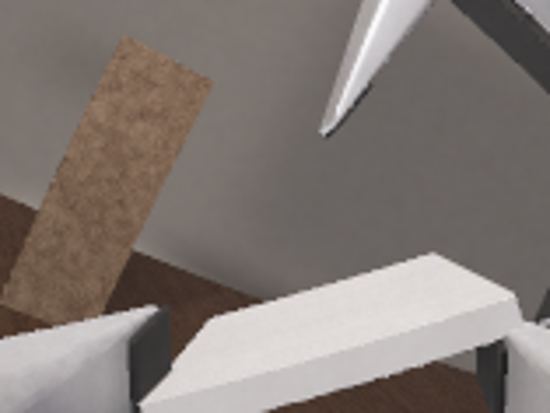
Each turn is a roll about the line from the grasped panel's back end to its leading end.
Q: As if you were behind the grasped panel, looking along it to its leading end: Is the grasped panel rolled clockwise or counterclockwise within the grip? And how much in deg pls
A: counterclockwise, 17 deg
